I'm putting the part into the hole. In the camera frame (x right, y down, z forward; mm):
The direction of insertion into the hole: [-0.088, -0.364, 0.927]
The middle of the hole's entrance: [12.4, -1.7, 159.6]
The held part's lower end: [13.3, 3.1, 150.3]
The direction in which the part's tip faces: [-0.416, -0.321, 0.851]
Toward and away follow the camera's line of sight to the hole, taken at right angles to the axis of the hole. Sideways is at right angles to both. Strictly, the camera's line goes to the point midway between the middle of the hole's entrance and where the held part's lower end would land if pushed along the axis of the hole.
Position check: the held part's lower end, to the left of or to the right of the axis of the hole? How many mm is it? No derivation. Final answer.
0.5 mm left
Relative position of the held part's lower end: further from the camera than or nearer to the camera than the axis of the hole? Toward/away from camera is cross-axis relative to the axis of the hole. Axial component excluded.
further
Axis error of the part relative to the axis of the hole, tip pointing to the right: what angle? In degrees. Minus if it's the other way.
-18
